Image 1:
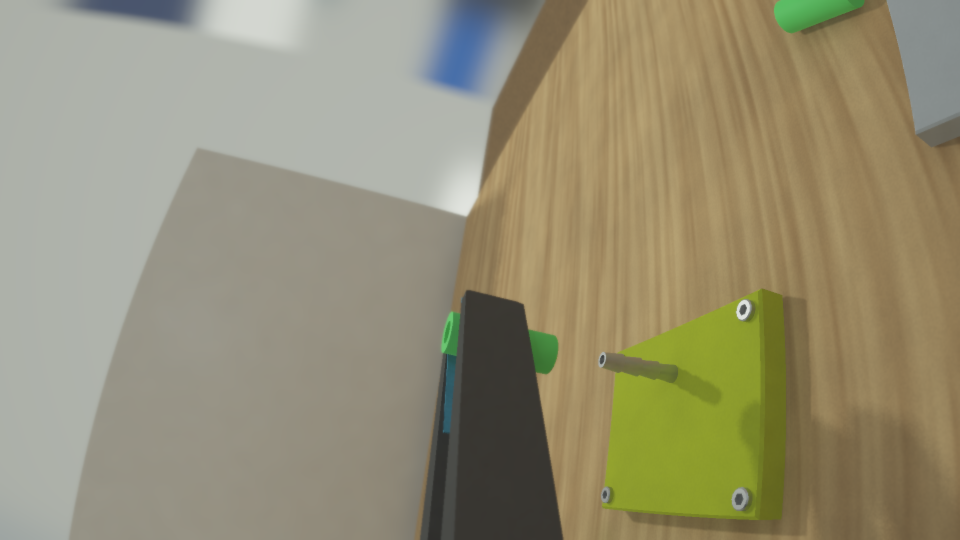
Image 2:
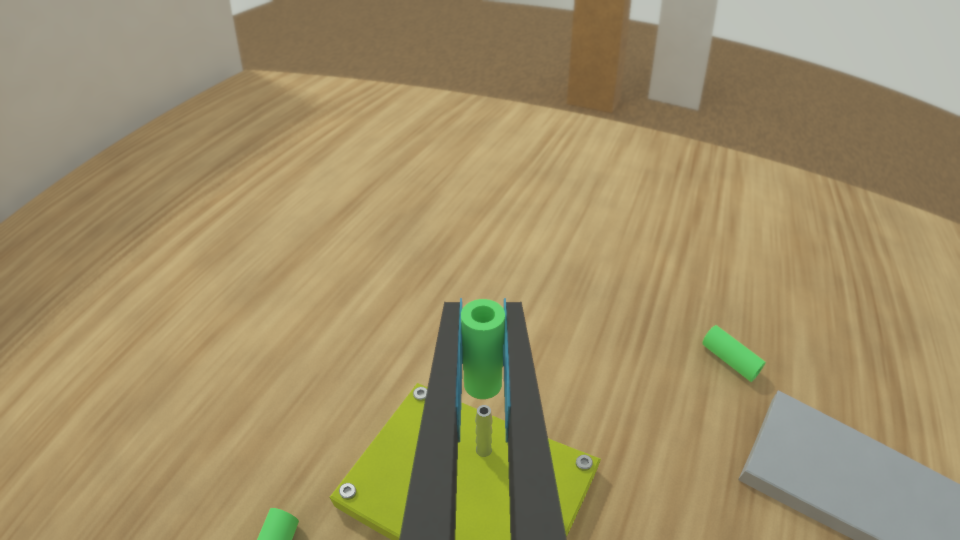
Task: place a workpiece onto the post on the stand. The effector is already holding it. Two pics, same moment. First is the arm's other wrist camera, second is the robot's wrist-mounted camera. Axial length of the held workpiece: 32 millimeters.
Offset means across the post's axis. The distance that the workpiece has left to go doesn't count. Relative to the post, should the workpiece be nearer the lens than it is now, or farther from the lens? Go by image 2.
Farther
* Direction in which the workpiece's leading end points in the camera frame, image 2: [0.00, 0.76, 0.65]
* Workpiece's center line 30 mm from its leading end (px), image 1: (454, 333)
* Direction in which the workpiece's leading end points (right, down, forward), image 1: [0.95, 0.24, 0.21]
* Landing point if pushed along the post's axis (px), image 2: (482, 415)
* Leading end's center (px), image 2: (482, 384)
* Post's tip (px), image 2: (483, 410)
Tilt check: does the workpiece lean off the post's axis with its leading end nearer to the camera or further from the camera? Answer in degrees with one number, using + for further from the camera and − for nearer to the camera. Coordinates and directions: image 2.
0
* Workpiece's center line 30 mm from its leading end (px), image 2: (482, 319)
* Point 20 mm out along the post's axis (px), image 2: (484, 375)
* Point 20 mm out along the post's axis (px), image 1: (544, 347)
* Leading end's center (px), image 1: (550, 354)
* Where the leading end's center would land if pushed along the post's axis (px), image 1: (602, 365)
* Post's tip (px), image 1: (602, 359)
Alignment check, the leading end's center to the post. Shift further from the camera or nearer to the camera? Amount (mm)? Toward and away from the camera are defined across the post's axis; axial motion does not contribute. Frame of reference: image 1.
Further, 1 mm
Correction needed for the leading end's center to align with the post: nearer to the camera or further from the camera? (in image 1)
Further
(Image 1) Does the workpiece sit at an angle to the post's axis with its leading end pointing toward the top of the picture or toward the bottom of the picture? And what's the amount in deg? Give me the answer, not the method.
0°
